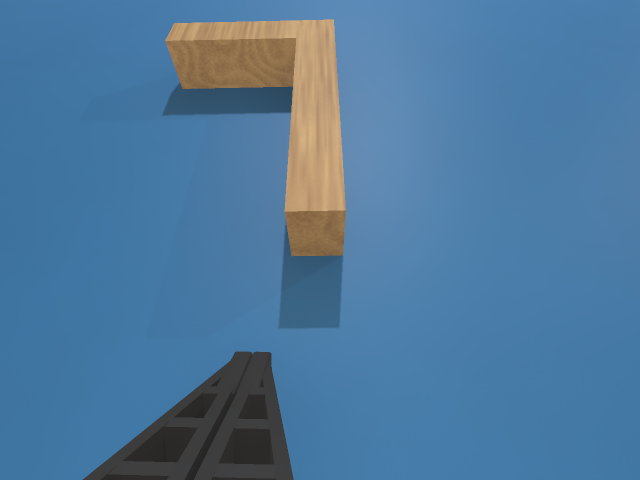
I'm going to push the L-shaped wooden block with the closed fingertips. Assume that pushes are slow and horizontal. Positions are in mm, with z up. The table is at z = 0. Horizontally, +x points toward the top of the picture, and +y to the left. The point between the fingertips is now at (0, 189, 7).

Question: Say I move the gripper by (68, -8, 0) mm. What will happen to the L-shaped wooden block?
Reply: It slides along with almost no turn.

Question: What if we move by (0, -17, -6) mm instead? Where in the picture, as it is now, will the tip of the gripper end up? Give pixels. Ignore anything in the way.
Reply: (304, 368)

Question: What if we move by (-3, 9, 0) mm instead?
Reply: (225, 372)

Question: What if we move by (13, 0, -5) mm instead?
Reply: (259, 332)
